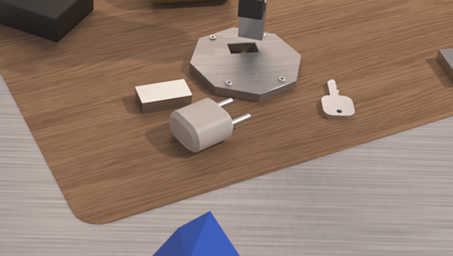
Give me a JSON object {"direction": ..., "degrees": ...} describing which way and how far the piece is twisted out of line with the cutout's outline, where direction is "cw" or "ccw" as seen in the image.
{"direction": "cw", "degrees": 24}
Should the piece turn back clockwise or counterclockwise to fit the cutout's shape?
counterclockwise
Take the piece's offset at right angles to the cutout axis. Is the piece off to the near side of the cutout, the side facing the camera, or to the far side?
far
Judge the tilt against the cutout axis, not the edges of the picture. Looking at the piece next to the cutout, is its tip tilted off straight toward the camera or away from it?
Its tip is tilted off away from the camera.
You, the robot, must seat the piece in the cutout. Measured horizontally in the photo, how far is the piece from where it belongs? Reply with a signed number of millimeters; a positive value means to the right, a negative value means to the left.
+5 mm
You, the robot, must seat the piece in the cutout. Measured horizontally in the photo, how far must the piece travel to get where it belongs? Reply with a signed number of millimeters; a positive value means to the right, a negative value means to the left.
-5 mm
